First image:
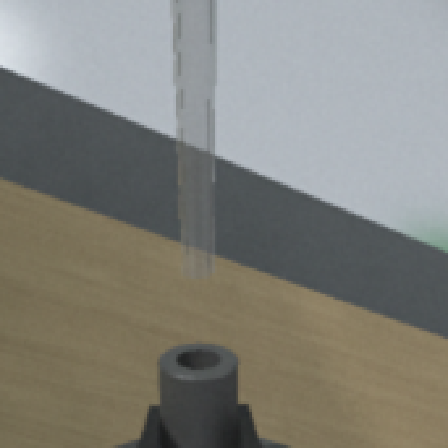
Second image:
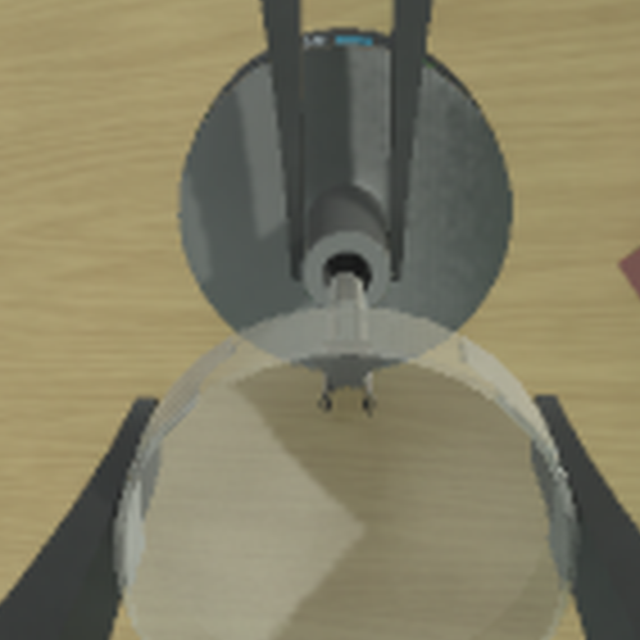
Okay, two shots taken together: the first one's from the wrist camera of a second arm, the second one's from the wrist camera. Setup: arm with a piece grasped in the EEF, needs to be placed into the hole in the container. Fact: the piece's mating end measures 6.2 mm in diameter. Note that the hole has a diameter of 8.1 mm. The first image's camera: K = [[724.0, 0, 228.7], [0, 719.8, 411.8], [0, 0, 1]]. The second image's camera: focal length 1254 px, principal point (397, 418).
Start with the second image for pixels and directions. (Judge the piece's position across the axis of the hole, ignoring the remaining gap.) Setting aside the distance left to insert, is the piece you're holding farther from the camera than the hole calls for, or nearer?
Nearer

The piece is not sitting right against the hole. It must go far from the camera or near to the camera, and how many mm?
Far from the camera, by 3.7 mm.
